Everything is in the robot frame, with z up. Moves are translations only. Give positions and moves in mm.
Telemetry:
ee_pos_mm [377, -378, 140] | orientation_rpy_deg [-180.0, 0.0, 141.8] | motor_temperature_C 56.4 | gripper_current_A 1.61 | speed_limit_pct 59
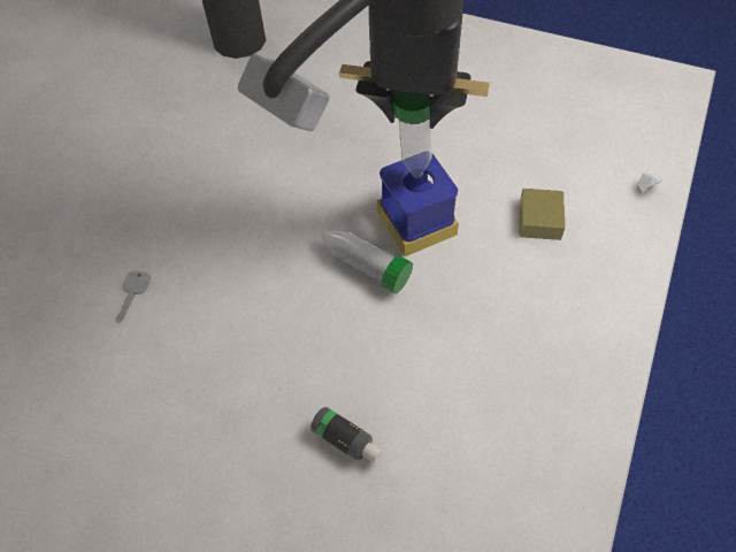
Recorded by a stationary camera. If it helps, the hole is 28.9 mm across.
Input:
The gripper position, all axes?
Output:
[377, -378, 140]

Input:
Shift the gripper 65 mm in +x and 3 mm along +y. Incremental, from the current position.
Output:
[65, 3, 0]
